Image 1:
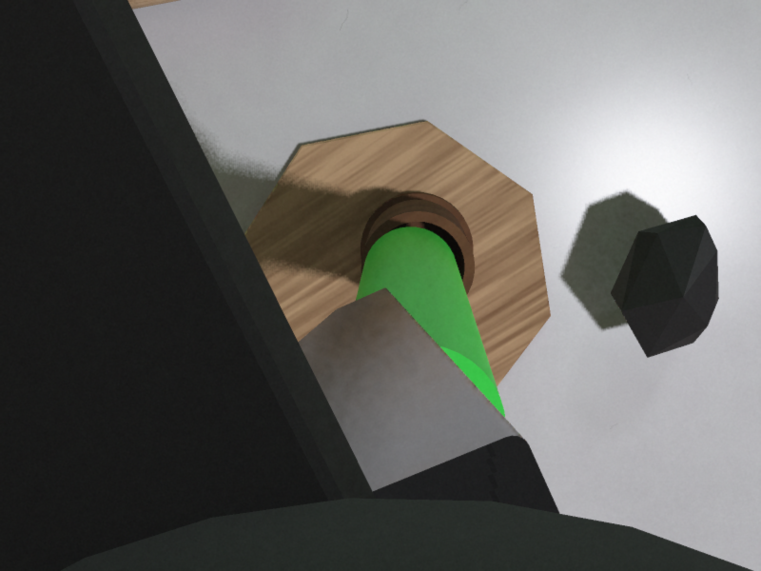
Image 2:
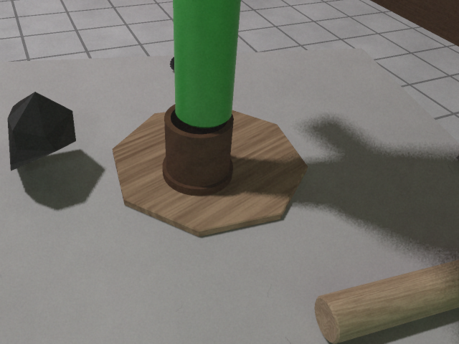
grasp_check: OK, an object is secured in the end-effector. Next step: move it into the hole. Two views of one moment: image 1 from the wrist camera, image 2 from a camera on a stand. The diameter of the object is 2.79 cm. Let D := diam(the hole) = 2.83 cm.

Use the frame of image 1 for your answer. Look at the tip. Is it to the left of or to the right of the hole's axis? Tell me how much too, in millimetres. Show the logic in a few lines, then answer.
Tip at (410, 271), hole at (417, 267)
Gap along the axis ≈ 1.2 mm
Pushed straight in, it lands at (410, 271)
Its miss has a component of 7.5 px left
Scale that way ≈ 3.31 px/mm
Offset = 7.5 / 3.31 = 2.3 mm
Answer: Left, 2.3 mm
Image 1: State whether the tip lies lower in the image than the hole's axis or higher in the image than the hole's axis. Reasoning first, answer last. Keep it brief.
Tip at (410, 271), hole at (417, 267)
Gap along the axis ≈ 1.2 mm
Pushed straight in, it lands at (410, 271)
Its miss has a component of 3.1 px toward the bottom of the picture
Scale that way ≈ 3.24 px/mm
Offset = 3.1 / 3.24 = 1.0 mm
Answer: Lower
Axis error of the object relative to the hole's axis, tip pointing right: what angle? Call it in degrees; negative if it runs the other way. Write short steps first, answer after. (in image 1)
Tip at (410, 271)
50 mm back along its center line: (411, 314)
If it were straight, that would be at (411, 313)
The difference has a component of 0.8 px right
At about 4.17 px/mm, that's 0.8 / 4.17 = 0.2 mm
Its rear end leans asin(0.2 / 50) = 0° that way
Answer: 0
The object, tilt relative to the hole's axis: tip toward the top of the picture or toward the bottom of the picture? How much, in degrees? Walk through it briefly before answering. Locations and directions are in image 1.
Tip at (410, 271)
50 mm back along its center line: (411, 314)
If it were straight, that would be at (411, 313)
The difference has a component of 0.7 px toward the bottom of the picture
At about 4.04 px/mm, that's 0.7 / 4.04 = 0.2 mm
Its rear end leans asin(0.2 / 50) = 0° that way
Answer: 0°
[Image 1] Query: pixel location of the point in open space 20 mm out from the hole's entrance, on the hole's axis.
(418, 282)
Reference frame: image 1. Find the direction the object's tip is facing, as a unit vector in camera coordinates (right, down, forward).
[0.03, -0.22, 0.97]
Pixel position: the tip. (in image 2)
(203, 114)
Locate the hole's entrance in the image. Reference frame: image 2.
(199, 117)
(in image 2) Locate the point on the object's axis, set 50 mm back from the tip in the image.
(206, 13)
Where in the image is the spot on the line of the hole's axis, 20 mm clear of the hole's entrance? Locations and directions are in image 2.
(200, 81)
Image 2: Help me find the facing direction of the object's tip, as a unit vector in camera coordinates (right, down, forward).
[-0.06, 0.75, 0.66]
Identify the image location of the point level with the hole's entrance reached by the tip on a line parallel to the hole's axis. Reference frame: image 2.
(203, 116)
